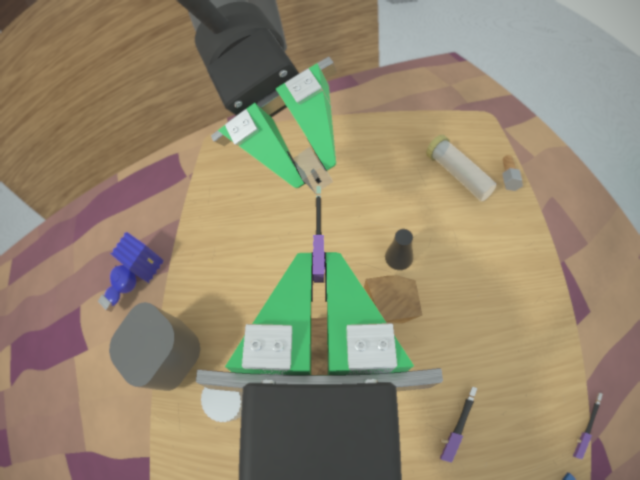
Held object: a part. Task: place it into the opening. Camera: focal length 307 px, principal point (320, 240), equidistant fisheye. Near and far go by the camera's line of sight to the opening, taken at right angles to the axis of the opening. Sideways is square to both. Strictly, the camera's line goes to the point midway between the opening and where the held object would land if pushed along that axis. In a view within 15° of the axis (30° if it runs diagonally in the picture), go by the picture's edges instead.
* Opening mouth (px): (318, 180)
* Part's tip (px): (318, 188)
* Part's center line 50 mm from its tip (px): (318, 264)
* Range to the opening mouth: 18.2 cm
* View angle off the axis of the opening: 40°
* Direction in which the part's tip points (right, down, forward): [-0.01, -0.81, 0.59]
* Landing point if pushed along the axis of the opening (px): (314, 180)

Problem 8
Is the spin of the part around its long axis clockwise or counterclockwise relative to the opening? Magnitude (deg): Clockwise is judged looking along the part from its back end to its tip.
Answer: Unclear from this view: probably between 62° clockwise and 16° clockwise. I'd look again from closer, or from another side.

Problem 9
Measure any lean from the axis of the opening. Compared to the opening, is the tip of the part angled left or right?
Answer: Right.

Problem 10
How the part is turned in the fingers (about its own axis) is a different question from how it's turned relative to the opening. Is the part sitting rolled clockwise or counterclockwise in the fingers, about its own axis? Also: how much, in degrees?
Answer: Hard to tell from this view: probably between 23° clockwise and 23° counterclockwise. A closer look or another angle would help.

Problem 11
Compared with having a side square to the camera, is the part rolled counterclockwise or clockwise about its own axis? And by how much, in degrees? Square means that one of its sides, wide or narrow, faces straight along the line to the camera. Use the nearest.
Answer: Unclear from this view: somewhere between 30° clockwise and 16° counterclockwise. A closer look or another angle would help.

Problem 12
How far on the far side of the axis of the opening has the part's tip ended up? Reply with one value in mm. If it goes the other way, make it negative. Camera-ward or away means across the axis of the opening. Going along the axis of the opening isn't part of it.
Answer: -1.9
